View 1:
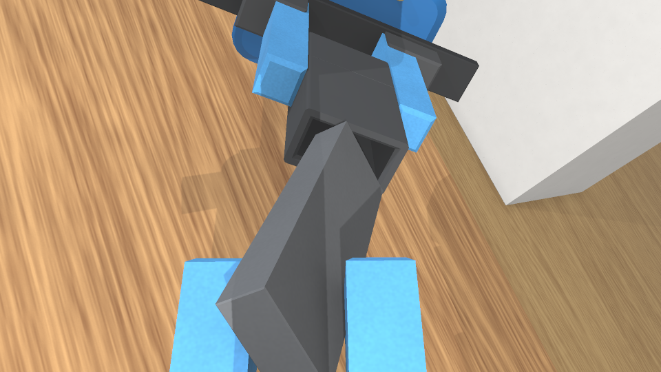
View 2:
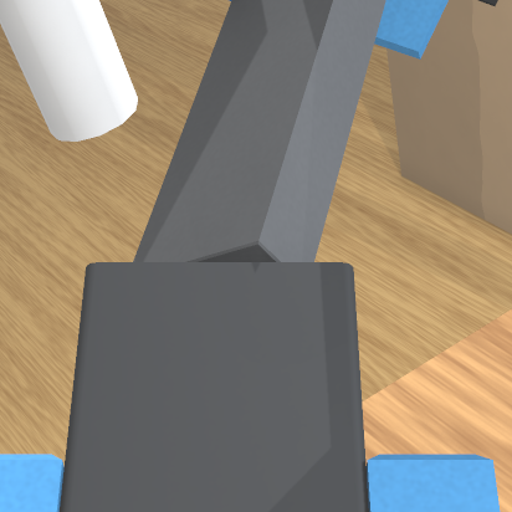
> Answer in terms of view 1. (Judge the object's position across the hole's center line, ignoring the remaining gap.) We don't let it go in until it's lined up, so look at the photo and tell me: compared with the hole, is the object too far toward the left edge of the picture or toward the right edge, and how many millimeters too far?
Toward the right edge, 0.8 mm
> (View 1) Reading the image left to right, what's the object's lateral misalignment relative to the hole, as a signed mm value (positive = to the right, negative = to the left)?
+0.8 mm
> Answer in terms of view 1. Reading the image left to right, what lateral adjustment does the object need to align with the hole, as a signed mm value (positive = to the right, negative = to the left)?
-0.8 mm
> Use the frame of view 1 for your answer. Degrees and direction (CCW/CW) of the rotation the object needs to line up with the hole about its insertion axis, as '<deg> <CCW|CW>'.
39 CCW
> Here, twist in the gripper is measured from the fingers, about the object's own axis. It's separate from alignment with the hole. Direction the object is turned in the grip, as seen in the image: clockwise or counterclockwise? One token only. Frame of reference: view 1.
counterclockwise
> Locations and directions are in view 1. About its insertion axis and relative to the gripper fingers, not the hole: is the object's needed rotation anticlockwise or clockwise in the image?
clockwise
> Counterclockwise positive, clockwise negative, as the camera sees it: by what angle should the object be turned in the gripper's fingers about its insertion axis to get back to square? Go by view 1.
-28°
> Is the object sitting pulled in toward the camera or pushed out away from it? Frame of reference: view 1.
Pushed out away from the camera, 0.7 mm.
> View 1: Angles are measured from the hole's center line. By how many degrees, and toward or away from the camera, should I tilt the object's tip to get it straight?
9 degrees, toward the camera.
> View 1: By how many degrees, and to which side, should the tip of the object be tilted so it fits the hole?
11° to the left
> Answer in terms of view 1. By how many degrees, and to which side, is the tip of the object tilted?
11° to the right
